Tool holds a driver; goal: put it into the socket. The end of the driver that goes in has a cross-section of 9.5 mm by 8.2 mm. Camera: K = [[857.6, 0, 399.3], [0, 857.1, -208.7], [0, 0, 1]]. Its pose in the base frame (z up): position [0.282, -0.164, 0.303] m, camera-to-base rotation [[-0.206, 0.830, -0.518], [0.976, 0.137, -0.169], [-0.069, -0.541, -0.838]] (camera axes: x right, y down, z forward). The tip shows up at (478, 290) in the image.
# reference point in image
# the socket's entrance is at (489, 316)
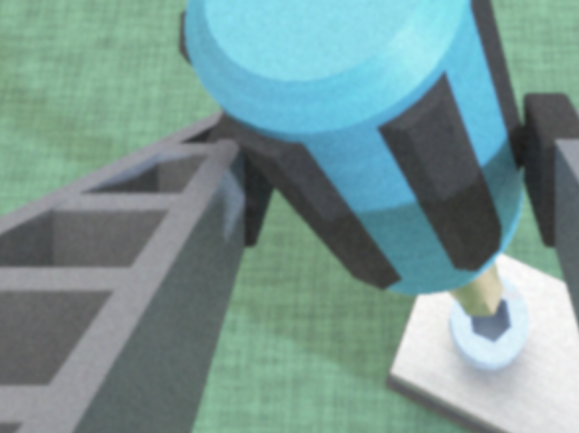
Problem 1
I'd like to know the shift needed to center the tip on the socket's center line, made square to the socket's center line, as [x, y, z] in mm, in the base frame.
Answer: [-2.4, 4.1, -0.4]
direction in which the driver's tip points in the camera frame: [0.20, 0.68, 0.71]
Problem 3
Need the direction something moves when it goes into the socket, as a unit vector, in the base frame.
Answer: [0.12, -0.02, -0.99]
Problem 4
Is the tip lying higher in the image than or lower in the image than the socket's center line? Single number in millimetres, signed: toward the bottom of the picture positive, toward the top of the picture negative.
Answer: 2
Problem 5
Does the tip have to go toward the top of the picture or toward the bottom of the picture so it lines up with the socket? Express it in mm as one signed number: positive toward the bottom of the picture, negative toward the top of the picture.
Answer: -2
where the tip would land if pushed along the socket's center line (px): (469, 324)
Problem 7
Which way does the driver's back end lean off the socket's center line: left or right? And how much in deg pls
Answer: 10° left
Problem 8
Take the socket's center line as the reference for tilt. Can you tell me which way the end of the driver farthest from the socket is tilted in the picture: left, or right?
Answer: Left
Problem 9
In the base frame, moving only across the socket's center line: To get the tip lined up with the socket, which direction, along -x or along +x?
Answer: -x
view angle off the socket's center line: 9°
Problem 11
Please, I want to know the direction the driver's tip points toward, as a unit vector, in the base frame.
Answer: [0.15, 0.17, -0.97]
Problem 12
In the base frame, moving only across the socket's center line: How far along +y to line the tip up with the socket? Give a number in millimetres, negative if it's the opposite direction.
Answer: 4
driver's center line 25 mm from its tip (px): (457, 248)
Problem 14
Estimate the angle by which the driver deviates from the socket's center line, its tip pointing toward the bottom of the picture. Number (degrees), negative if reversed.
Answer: 4
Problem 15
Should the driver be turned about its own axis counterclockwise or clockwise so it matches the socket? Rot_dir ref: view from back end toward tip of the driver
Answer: clockwise
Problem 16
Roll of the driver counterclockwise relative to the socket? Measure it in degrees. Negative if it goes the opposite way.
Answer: 23
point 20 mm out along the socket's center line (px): (496, 299)
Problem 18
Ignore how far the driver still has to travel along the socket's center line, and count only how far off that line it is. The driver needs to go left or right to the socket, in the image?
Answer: Right
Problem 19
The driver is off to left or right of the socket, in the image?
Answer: Left
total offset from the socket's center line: 5 mm
